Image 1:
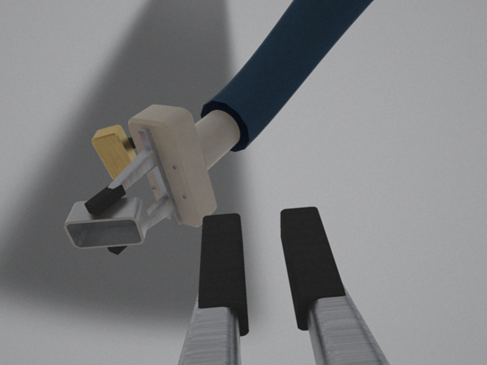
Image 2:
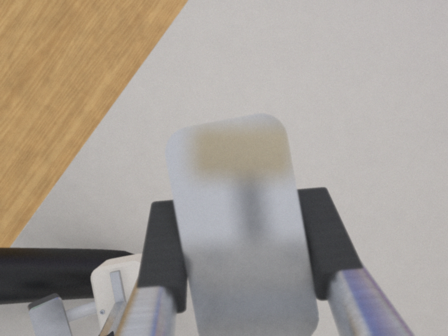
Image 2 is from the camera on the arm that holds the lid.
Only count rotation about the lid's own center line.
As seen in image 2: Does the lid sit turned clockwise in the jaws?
No
